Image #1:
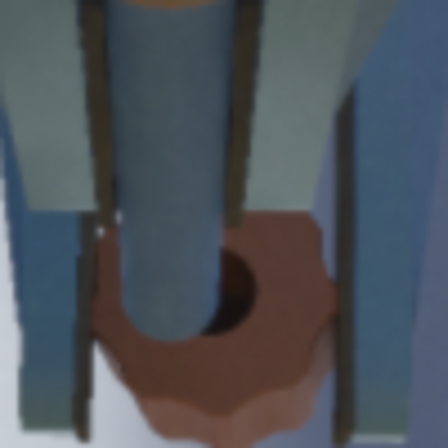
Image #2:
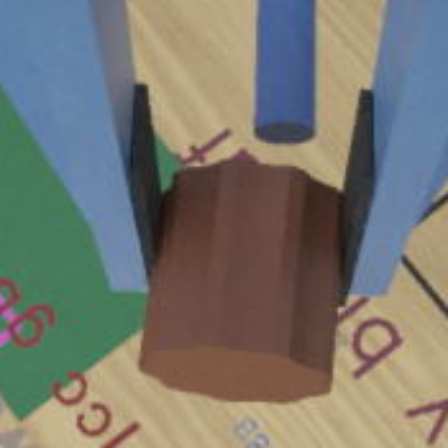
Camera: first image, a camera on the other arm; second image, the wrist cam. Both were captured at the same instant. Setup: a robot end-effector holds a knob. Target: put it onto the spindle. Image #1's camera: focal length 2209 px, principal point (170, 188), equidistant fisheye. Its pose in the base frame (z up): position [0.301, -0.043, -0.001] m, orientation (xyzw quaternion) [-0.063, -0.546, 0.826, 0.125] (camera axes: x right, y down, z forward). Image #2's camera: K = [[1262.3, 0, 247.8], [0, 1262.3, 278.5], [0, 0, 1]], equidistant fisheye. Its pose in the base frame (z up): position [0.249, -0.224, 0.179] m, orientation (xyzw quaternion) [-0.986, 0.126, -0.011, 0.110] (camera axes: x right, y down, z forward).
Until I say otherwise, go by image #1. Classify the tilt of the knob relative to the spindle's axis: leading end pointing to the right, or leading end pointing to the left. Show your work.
Leading end at (210, 290)
10 mm back along its center line: (218, 319)
If it were straight, that would be at (208, 330)
The difference has a component of 9.8 px to the right
At about 12.77 px/mm, that's 9.8 / 12.77 = 0.8 mm
Its back end leans asin(0.8 / 10) = 5° that way, so its leading end points to the left
Answer: Left
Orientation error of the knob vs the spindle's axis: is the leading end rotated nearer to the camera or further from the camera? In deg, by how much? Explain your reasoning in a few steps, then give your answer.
Leading end at (210, 290)
10 mm back along its center line: (218, 319)
If it were straight, that would be at (208, 330)
The difference has a component of 10.6 px further from the camera
At about 12.2 px/mm, that's 10.6 / 12.2 = 0.9 mm
Its back end leans asin(0.9 / 10) = 5° that way, so its leading end points nearer to the camera
Answer: 5° nearer
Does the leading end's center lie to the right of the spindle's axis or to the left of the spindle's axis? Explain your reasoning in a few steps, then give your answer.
Leading end at (210, 290), spindle at (170, 296)
Gap along the axis ≈ 8.5 mm
Pushed straight on, it lands at (212, 253)
Its miss has a component of 41.5 px to the right
Scale that way ≈ 14.27 px/mm
Offset = 41.5 / 14.27 = 2.9 mm
Answer: Right
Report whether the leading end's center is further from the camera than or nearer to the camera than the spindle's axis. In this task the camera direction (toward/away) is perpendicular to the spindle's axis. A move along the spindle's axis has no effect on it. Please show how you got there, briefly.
Image #1: leading end at (210, 290), spindle at (170, 296)
Image #2: leading end at (255, 198), spindle at (284, 133)
Let g be the gap along the axis, d the offset away from image #1's camera, and s the offset to the right in image #1
s ≈ 2.9 mm
In image #1 it looks -0.4 mm out along the axis: 0.31 g - 0.95 d + 0.03 s = -0.4
In image #2 it looks 6.6 mm out along the axis: 0.93 g - 0.38 d - 0.01 s = 6.6
Solving: g = 8.5 mm, d = 3.3 mm
Answer: Further
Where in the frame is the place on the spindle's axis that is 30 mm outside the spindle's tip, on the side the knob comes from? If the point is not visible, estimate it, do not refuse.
(170, 407)
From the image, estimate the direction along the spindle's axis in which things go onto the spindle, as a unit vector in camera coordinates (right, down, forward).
[0.00, -0.35, -0.94]
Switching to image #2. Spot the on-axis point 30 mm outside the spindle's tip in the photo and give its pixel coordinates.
(279, 415)
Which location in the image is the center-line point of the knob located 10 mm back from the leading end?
(245, 291)
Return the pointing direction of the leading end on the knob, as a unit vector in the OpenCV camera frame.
[0.10, -0.93, 0.35]
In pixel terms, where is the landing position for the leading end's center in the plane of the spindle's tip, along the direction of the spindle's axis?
(257, 121)
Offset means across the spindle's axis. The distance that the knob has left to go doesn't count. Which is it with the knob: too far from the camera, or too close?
Too close to the camera, 3.3 mm.
